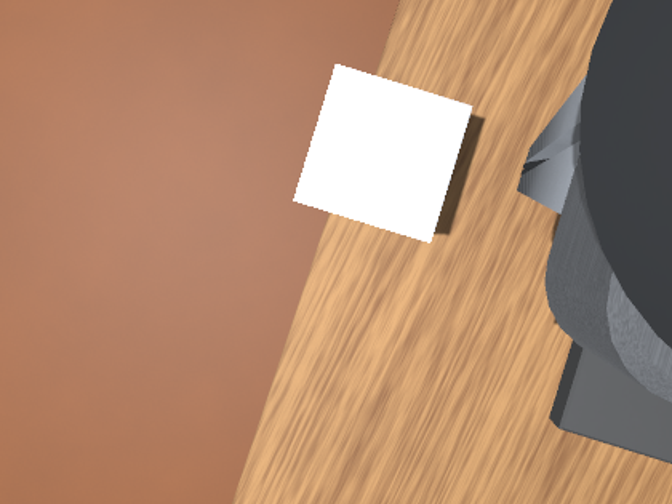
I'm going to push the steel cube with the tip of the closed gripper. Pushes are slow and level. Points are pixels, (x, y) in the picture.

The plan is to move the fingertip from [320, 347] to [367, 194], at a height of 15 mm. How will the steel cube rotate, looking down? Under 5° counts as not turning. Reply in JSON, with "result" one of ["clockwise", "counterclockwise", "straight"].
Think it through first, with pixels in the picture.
In the picture, it goes mostly up.
The center of mass is at [379, 157].
The push's line passes through the center of mass.
Pushing up, through the center of mass, slides it with almost no turn.
Answer: {"result": "straight"}
